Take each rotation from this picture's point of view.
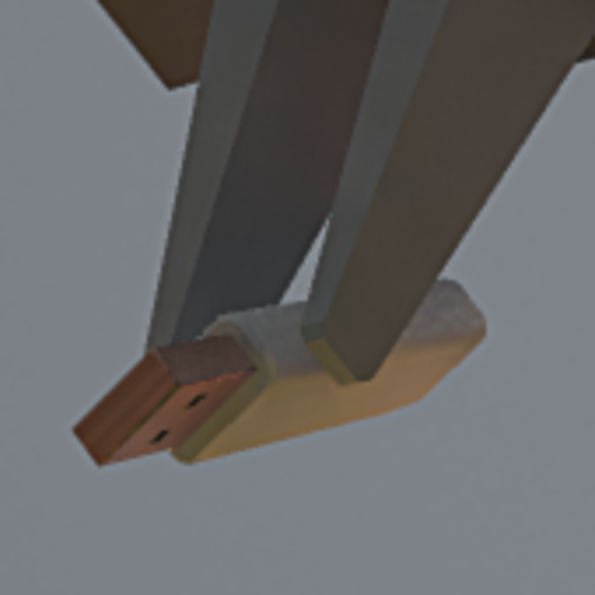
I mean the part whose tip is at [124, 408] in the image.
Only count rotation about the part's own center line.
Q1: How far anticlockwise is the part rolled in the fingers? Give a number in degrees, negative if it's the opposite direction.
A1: +27
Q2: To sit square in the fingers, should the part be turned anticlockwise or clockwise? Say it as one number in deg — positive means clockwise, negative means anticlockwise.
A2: +27
